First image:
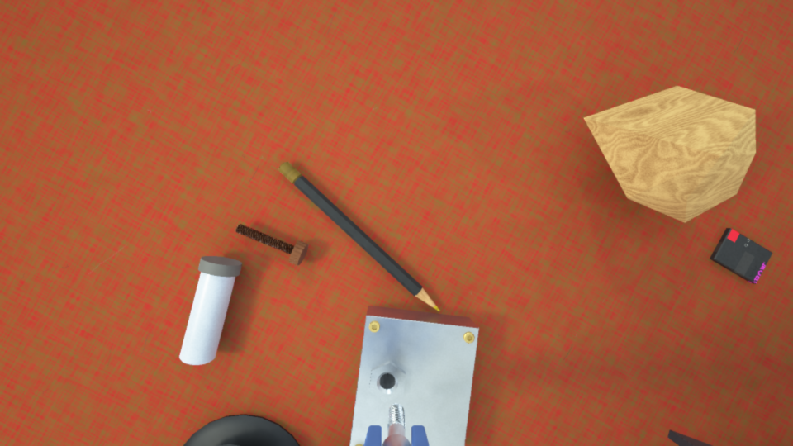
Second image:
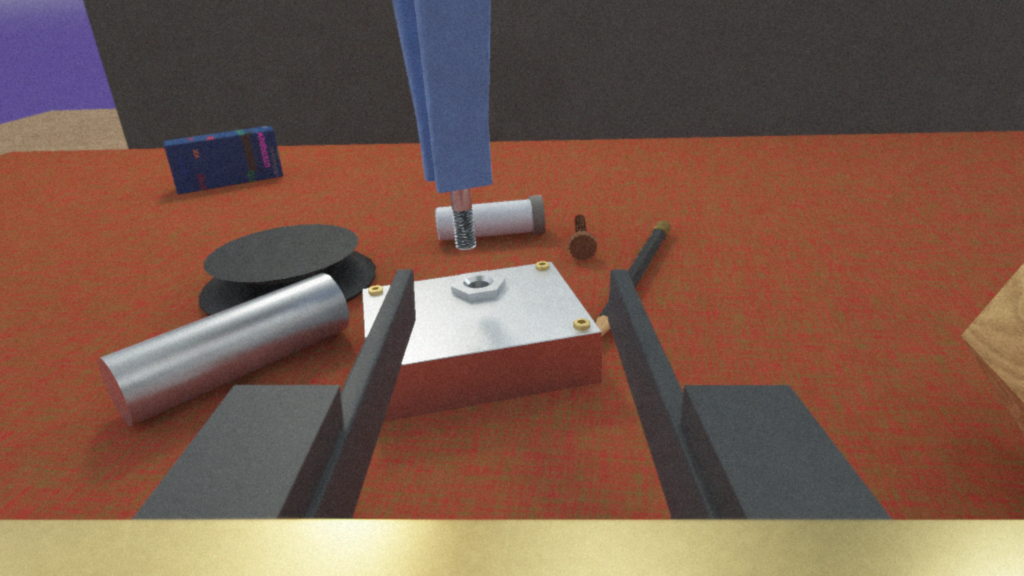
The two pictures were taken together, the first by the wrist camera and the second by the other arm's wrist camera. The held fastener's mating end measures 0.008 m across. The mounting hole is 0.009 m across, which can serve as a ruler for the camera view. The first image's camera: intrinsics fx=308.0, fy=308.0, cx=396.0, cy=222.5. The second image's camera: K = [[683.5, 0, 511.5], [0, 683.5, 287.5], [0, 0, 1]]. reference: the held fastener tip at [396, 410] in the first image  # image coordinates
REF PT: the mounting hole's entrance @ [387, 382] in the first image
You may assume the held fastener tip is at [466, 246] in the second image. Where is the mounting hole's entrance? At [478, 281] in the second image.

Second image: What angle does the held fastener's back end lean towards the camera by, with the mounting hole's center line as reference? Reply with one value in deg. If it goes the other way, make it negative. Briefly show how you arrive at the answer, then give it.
If it were straight, the held fastener would be seen about 68° from end-on
It's seen about 70° from end-on
Its back end leans 70 - 68 = 2° away from the camera, so its tip points towards the camera
Final answer: -2

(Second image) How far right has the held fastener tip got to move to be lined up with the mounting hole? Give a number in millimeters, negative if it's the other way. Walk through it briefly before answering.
Tip at [466, 246], mounting hole at [478, 281]
Gap along the axis ≈ 17.8 mm
Pushed straight in, it lands at [470, 288]
Its miss has a component of 8.6 px left
Scale that way ≈ 2.51 px/mm
Offset = 8.6 / 2.51 = 3.4 mm
Final answer: 3.4

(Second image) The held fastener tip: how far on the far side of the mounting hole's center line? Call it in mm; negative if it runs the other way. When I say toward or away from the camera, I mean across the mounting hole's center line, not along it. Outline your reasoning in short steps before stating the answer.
The second image: tip at [466, 246], mounting hole at [478, 281]
The first image: tip at [396, 410], mounting hole at [387, 382]
Let g be the gap along the axis, d the offset away from the second image's camera, and s the offset to the right in the second image
s ≈ -3.4 mm
In the second image it looks 13.9 mm out along the axis: 0.91 g + 0.42 d = 13.9
In the first image it looks 4.4 mm across the axis (right is positive): -0.97 d + 0.26 s = 4.4
Solving: g = 17.8 mm, d = -5.4 mm
Final answer: -5.4

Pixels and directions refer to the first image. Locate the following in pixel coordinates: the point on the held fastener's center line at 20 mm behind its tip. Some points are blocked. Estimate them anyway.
[396, 438]

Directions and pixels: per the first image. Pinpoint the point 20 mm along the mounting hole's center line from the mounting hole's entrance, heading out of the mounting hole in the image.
[387, 403]

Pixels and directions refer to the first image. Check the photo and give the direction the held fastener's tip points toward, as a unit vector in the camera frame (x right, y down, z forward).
[0.00, 0.00, 1.00]

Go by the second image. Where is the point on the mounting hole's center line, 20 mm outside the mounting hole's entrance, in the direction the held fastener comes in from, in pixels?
[474, 235]

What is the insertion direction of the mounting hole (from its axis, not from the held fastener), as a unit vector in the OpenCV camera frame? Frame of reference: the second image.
[0.06, 0.90, 0.43]

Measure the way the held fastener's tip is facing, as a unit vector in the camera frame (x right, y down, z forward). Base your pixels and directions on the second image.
[0.07, 0.91, 0.40]

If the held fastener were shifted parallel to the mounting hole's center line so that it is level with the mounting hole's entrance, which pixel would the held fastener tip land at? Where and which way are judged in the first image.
[395, 391]

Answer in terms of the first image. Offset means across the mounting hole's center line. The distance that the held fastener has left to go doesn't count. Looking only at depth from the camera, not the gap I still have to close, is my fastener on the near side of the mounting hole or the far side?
It's on the far side.

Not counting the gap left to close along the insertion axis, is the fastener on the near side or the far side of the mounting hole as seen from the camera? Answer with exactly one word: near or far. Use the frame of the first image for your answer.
far
